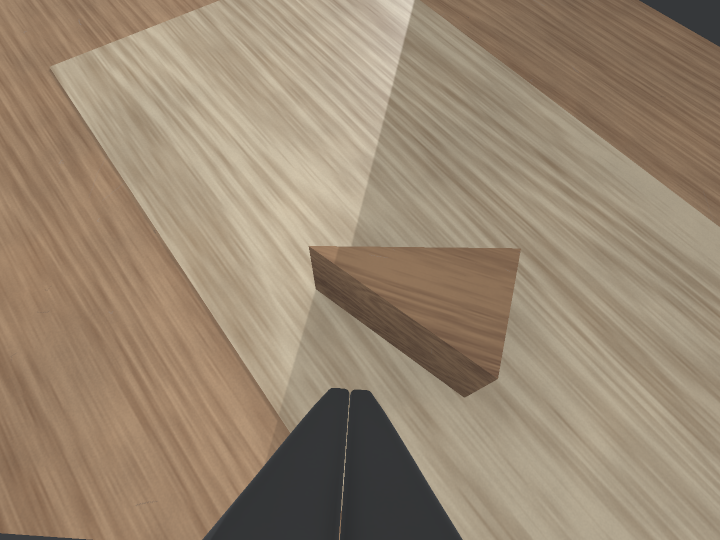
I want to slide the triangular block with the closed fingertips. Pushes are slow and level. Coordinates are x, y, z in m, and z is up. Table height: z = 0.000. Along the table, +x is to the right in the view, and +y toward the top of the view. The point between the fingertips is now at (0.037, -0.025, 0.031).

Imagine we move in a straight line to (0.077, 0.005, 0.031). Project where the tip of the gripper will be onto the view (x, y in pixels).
(470, 319)

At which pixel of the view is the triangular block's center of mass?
(429, 307)

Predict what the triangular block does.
It slides, and turns counterclockwise by about 35° (seen from above).

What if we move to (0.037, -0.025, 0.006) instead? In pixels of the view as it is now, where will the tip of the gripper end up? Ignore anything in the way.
(347, 421)
